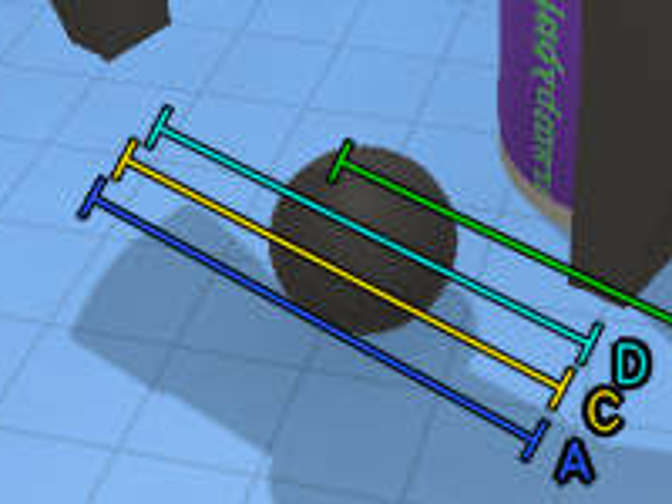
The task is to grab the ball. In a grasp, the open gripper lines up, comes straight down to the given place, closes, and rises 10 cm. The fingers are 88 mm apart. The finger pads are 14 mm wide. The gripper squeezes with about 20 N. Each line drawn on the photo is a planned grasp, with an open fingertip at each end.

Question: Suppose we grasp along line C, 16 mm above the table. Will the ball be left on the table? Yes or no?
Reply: No
